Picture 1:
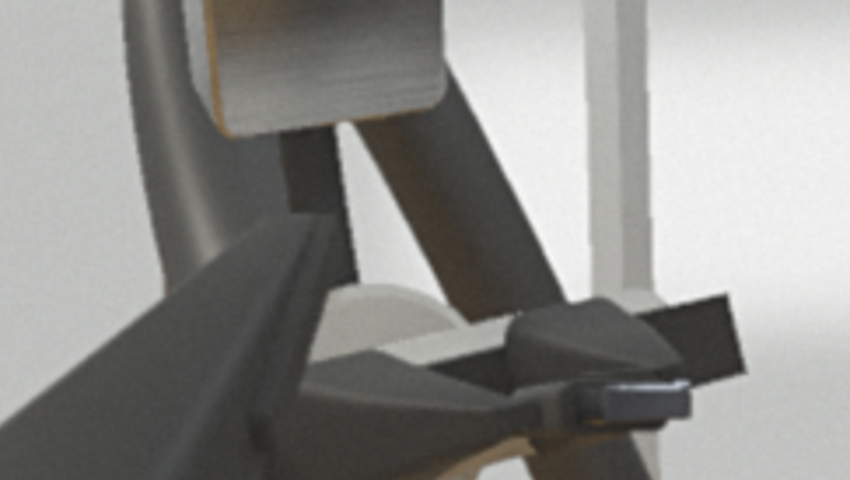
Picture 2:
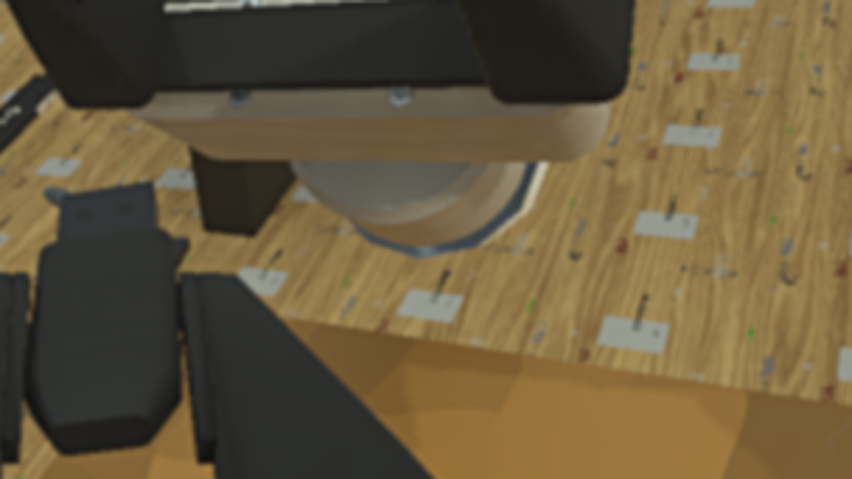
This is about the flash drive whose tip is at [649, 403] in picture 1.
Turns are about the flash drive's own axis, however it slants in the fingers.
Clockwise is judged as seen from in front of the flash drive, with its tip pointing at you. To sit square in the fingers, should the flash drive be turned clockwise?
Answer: no
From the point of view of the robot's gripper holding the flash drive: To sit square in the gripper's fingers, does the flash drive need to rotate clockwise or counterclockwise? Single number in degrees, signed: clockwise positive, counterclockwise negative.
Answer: 12
